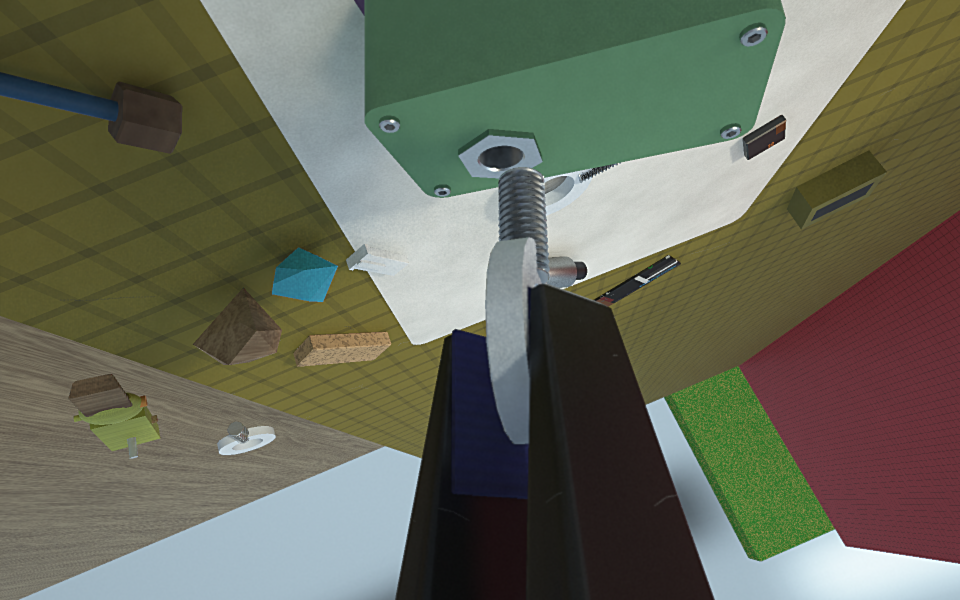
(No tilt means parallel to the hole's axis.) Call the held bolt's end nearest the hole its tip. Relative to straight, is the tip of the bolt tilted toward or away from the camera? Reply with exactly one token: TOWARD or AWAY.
AWAY
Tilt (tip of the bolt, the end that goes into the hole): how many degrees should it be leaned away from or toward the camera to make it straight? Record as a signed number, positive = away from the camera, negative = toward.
-7°
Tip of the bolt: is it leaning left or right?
Right.
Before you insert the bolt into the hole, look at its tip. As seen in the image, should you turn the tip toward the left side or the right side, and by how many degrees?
The left side, 3 degrees
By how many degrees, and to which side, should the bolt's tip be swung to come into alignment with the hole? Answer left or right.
3 degrees, left
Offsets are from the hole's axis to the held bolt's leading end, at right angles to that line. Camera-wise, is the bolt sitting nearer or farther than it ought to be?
nearer
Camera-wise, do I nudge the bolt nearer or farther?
farther
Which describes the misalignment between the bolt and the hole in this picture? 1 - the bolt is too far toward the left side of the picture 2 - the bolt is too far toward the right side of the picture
2
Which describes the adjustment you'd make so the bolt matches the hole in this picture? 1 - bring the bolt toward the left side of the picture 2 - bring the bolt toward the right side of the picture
1
